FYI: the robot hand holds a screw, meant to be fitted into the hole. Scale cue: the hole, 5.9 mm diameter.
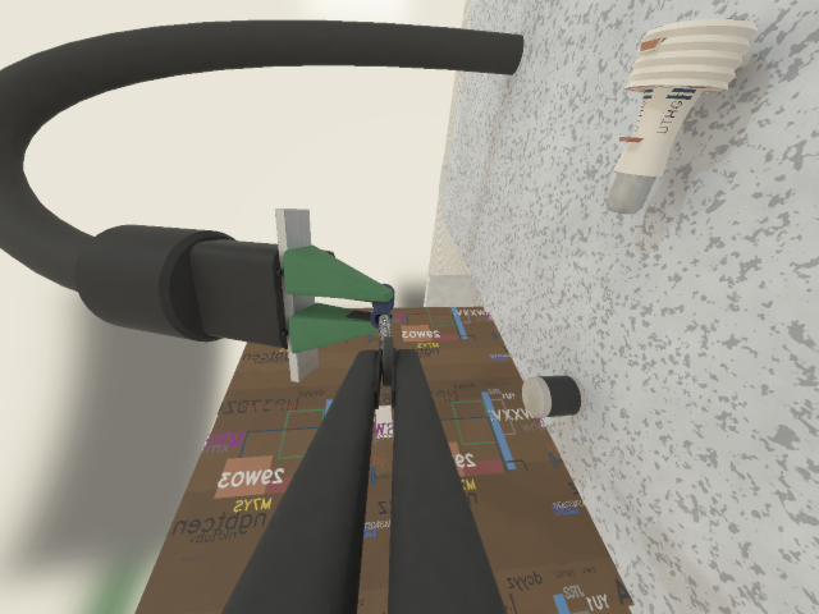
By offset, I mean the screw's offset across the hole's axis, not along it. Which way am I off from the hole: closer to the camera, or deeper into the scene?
Closer to the camera.
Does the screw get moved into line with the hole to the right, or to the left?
left
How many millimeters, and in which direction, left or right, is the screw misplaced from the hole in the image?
1.8 mm, right
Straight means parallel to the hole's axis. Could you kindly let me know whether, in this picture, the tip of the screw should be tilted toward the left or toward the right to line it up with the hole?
The tip should be tilted toward the right.
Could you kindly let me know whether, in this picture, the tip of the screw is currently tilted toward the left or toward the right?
The tip is tilted toward the left.
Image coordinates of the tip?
(384,319)
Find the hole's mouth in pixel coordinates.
(380,319)
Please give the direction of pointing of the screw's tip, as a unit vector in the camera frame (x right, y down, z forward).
[-0.10, -0.33, 0.94]
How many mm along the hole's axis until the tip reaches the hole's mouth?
6.9 mm
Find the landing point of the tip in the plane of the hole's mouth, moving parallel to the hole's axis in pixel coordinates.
(384,313)
